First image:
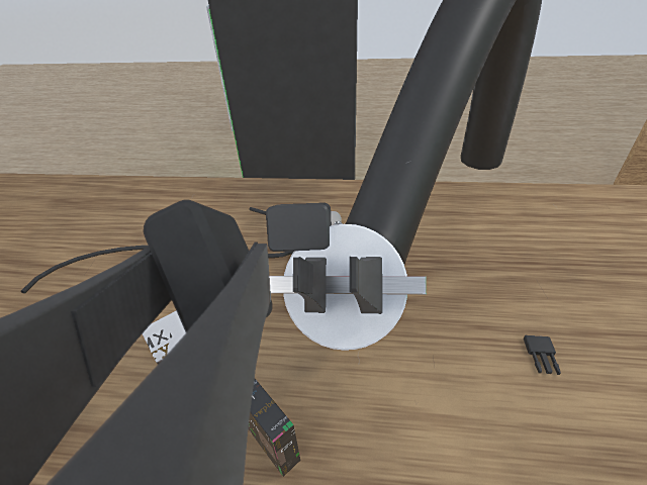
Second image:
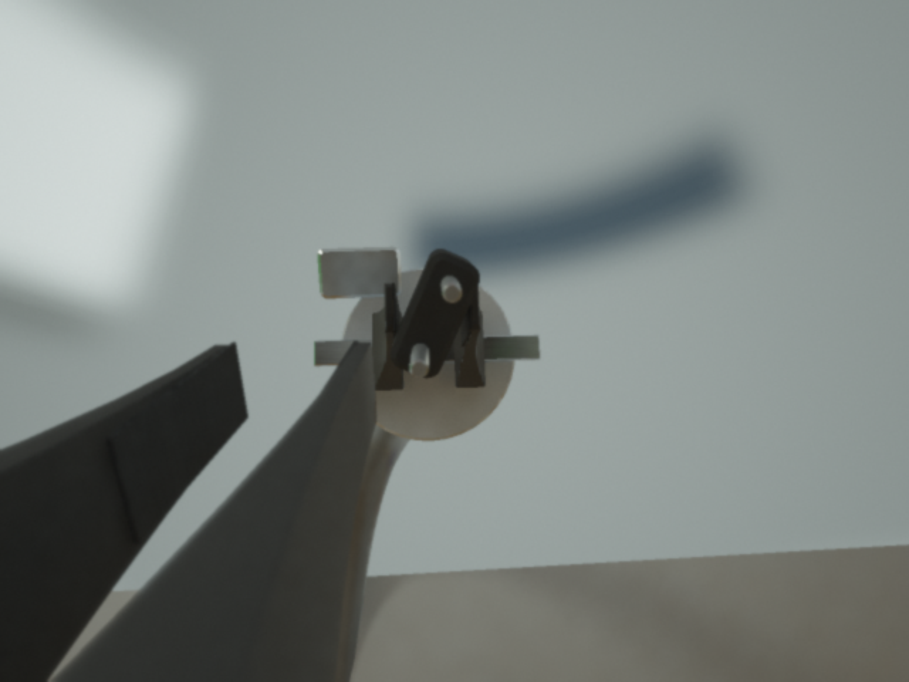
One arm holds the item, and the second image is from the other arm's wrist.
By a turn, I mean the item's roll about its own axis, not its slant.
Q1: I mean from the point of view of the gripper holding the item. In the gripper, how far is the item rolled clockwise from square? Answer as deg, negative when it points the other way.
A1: -24.4
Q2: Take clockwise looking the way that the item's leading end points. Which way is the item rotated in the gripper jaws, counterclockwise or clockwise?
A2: counterclockwise
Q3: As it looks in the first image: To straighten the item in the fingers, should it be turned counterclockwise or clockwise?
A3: clockwise
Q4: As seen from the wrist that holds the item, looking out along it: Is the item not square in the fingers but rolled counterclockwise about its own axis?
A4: yes
